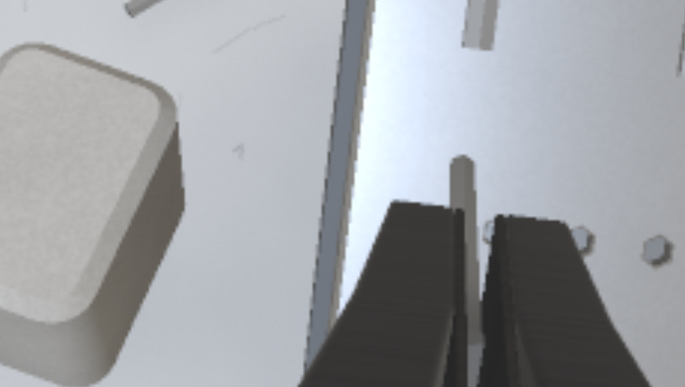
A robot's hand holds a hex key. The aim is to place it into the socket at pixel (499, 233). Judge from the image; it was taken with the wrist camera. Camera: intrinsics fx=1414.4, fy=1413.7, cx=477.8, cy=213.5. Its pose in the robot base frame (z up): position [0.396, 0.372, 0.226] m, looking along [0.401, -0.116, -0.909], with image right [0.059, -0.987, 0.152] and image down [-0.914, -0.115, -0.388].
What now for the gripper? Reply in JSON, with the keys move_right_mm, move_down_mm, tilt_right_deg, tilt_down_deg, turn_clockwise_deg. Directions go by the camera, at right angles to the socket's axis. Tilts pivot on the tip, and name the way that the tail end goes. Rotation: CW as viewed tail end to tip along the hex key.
{"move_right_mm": 5.7, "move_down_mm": 9.7, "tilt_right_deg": 5, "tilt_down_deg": -13, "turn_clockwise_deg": 0}
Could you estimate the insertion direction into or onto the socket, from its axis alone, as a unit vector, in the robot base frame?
[0.52, 0.00, -0.86]
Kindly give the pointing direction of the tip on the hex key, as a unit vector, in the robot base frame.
[0.71, -0.05, -0.71]
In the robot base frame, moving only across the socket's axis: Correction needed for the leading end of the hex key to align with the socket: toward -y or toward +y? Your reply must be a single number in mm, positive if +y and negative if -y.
-6.9
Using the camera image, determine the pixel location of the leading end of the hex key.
(461, 166)
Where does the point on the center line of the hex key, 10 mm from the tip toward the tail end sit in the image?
(462, 197)
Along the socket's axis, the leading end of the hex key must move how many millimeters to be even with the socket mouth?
Unclear when looking along the axis: about 4 to 23 mm. A side view would help.
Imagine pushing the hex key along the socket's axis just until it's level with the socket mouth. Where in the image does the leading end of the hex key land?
(453, 156)
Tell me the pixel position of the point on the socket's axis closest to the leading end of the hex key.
(511, 249)
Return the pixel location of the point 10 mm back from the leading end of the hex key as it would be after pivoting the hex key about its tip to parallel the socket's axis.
(470, 176)
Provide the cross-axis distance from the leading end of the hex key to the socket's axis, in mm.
11.3 mm
